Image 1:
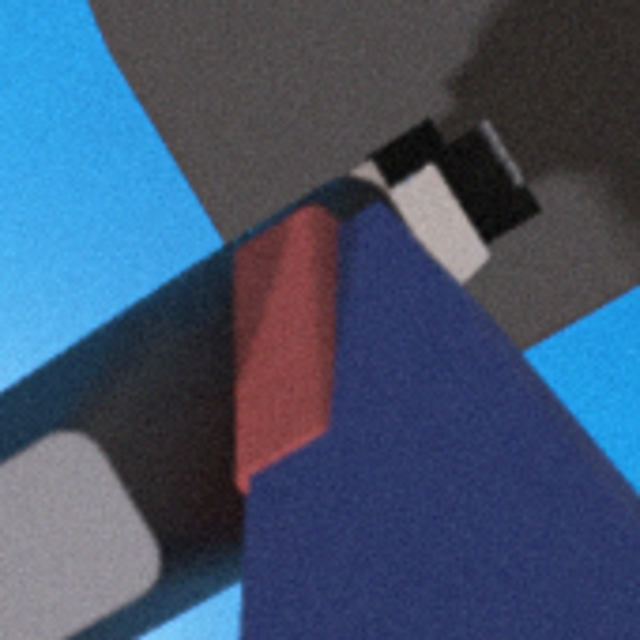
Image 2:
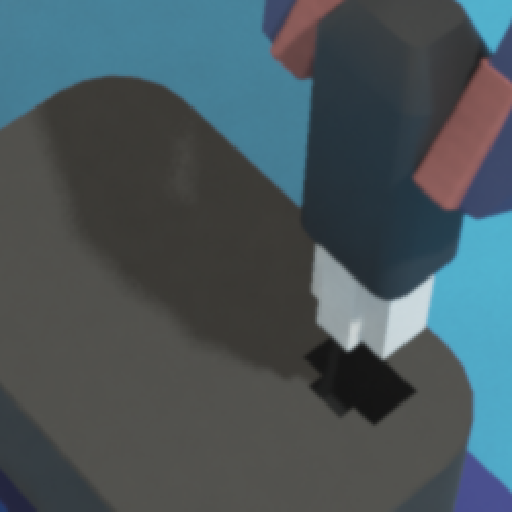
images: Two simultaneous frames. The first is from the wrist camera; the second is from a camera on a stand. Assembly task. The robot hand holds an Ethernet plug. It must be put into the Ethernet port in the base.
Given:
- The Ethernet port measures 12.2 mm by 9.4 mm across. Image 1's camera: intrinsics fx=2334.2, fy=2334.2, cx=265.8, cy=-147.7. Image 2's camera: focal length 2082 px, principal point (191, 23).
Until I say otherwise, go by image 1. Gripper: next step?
It's lined up and straight, so slide it straight in.

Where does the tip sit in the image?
(386, 254)

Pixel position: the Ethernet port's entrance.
(441, 209)

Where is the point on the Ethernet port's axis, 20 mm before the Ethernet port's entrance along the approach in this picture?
(361, 277)

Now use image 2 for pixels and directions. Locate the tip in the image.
(367, 310)

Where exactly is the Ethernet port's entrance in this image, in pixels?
(359, 374)

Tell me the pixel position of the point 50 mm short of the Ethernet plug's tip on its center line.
(407, 28)

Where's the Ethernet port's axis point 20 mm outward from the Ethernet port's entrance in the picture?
(372, 282)

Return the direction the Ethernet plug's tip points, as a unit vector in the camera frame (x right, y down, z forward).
[-0.01, 0.64, 0.77]

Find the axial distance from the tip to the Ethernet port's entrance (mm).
14 mm

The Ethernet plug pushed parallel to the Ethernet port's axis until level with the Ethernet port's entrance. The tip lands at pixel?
(359, 374)

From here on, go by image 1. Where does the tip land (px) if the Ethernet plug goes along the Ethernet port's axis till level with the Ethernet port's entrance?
(441, 208)
